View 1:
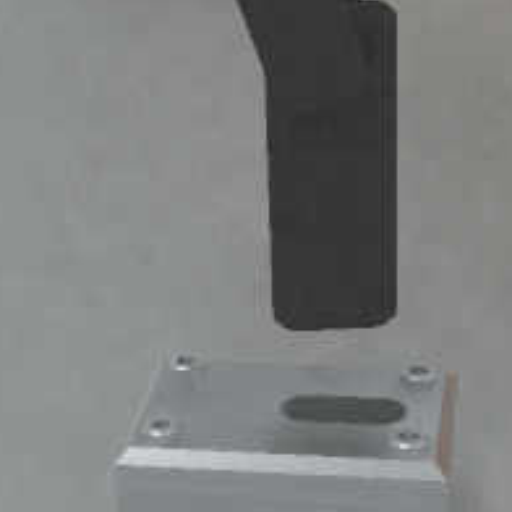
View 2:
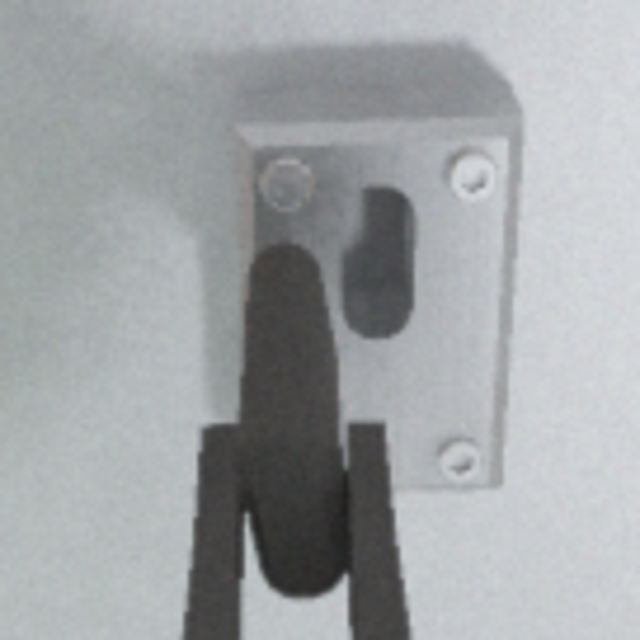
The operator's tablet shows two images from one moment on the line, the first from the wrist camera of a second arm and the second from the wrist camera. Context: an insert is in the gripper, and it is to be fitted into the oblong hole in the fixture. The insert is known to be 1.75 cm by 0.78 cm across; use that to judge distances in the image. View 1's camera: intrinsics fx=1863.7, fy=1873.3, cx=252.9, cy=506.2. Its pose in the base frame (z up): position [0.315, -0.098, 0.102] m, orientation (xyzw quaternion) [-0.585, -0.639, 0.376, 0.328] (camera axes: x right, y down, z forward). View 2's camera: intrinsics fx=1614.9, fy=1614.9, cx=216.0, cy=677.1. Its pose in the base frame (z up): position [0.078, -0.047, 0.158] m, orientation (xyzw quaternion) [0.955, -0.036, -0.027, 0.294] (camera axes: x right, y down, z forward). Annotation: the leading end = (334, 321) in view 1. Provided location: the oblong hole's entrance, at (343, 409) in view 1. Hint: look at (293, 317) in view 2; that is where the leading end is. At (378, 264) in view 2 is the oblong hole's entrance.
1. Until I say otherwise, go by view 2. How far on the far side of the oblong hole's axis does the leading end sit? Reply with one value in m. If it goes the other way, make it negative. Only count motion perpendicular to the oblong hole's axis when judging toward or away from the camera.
0.0015
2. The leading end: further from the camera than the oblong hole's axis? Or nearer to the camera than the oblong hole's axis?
further
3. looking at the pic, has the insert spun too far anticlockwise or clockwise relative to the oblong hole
anticlockwise
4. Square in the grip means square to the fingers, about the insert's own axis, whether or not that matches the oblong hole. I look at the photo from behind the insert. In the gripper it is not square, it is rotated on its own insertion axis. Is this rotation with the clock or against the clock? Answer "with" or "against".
against
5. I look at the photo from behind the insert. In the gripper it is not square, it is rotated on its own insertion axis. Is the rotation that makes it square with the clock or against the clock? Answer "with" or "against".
with
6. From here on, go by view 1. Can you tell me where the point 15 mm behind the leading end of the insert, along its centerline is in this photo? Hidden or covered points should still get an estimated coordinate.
(333, 220)
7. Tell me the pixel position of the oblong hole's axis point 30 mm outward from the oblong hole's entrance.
(344, 204)
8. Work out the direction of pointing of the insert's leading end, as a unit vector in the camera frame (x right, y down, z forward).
[0.04, 0.87, 0.49]
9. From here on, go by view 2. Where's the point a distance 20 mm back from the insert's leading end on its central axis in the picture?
(293, 398)
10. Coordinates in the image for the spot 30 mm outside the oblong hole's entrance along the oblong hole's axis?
(394, 375)
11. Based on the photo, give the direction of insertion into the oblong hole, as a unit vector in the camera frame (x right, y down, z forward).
[0.03, -0.56, 0.83]
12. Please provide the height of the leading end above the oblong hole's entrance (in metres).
0.0089
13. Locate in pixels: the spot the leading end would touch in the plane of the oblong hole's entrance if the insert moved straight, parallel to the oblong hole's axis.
(292, 286)
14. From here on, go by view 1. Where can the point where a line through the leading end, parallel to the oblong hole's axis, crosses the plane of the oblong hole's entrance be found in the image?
(334, 378)
